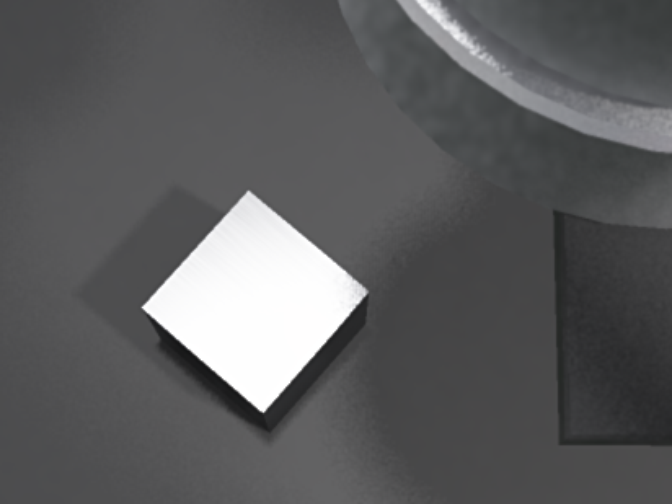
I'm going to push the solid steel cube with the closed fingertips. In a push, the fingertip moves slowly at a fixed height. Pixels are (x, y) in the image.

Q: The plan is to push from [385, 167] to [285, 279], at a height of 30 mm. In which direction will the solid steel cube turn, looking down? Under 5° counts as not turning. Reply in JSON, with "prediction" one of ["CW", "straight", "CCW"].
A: {"prediction": "straight"}
